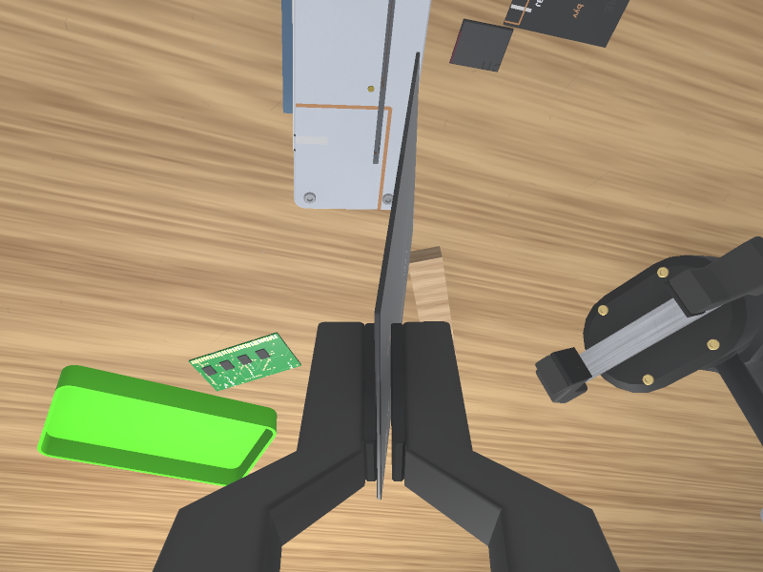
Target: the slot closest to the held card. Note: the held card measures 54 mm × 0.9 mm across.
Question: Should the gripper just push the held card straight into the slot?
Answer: No. Tilt the held card's tail end 11.0° right and 3.3° away from the camera, pivoting on its tip. Roll it 5.4° clockwise, as seen from its tail end. Shift the held card 5.2 mm left and 1.6 mm away from the camera. Then push it straight in.

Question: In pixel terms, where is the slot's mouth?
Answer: (383, 89)

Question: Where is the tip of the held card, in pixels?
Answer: (414, 150)

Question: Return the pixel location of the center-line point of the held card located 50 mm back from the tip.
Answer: (397, 279)

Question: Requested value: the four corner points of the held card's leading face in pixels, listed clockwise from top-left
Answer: (416, 57), (419, 57), (413, 225), (410, 225)

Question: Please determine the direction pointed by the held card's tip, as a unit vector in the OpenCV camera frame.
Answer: [0.12, -0.69, 0.71]

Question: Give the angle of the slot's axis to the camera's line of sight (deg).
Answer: 28.9°

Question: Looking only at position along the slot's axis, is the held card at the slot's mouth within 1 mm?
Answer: No

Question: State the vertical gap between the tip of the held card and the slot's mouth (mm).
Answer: 38.1 mm

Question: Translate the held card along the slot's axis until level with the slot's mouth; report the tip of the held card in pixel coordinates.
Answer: (398, 80)
